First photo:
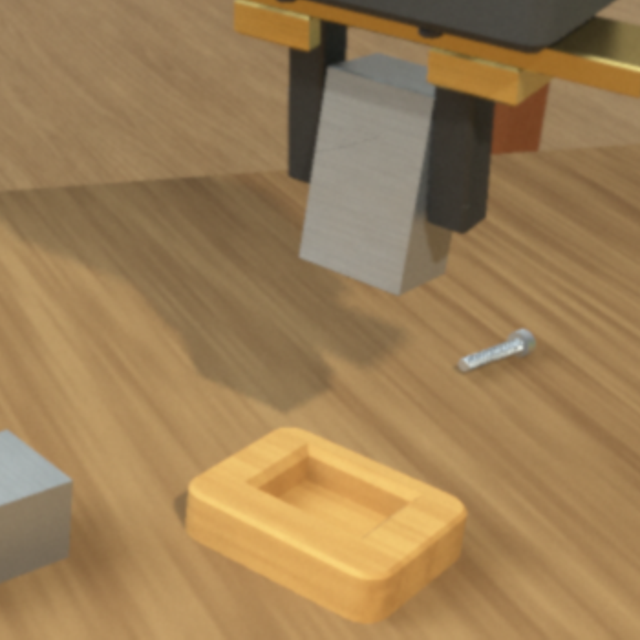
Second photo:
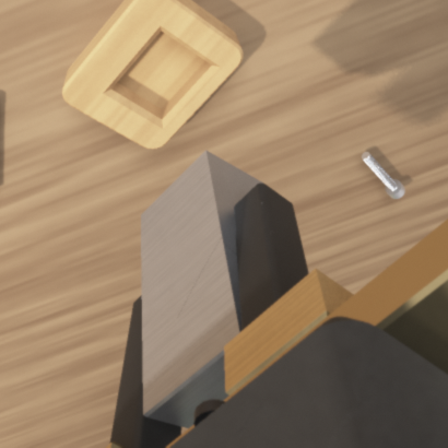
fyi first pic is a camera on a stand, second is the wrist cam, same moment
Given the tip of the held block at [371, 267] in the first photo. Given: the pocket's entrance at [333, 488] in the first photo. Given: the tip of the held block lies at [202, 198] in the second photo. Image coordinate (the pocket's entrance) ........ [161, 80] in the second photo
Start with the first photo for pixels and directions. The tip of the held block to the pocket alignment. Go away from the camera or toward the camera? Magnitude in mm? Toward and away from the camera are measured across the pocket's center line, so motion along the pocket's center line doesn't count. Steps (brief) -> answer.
The first photo: leading end at [371, 267], pocket at [333, 488]
The second photo: leading end at [202, 198], pocket at [161, 80]
Let g be the gap along the axis, d the offset away from the first photo's camera, and s the offset to the right in the first photo
s ≈ 2.1 mm
In the first photo it looks 49.8 mm out along the axis: 0.86 g + 0.51 d = 49.8
In the second photo it looks 8.4 mm across the axis (right is positive): 0.98 d - 0.21 s = 8.4
Solving: g = 52.6 mm, d = 9.0 mm
Answer: 9.0 mm toward
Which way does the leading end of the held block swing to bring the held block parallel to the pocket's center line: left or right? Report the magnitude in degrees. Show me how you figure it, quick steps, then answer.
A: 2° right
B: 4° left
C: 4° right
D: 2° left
Leading end at [371, 267]
30 mm back along its center line: [393, 140]
If it were straight, that would be at [388, 141]
The difference has a component of 5.0 px right
At about 4.67 px/mm, that's 5.0 / 4.67 = 1.1 mm
Its rear end leans asin(1.1 / 30) = 2° that way, so its leading end points left
Answer: A
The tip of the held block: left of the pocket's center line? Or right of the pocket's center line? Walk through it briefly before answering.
Leading end at [371, 267], pocket at [333, 488]
Gap along the axis ≈ 52.6 mm
Pushed straight in, it lands at [344, 470]
Its miss has a component of 9.0 px right
Scale that way ≈ 4.33 px/mm
Offset = 9.0 / 4.33 = 2.1 mm
Answer: right
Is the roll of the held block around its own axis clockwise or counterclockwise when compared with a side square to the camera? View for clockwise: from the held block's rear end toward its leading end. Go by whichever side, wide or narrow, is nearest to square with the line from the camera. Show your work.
Across its leading end, its midline runs from [324, 249] to [420, 285]
Square to the camera, that would run from [316, 257] to [427, 276]
So it's rolled about 28° clockwise
Answer: clockwise
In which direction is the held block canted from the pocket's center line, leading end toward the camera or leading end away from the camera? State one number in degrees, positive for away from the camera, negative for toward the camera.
-1
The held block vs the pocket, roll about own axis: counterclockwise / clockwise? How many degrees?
0°
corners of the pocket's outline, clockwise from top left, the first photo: [255, 482], [309, 448], [411, 494], [359, 532]
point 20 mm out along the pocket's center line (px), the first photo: [343, 412]
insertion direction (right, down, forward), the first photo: [-0.06, 0.93, 0.36]
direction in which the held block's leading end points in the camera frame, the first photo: [-0.09, 0.93, 0.35]
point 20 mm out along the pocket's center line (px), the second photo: [164, 113]
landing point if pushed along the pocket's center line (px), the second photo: [186, 87]
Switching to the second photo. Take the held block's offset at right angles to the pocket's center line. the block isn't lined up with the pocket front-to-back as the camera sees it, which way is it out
back, away from the camera
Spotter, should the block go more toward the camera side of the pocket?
Yes
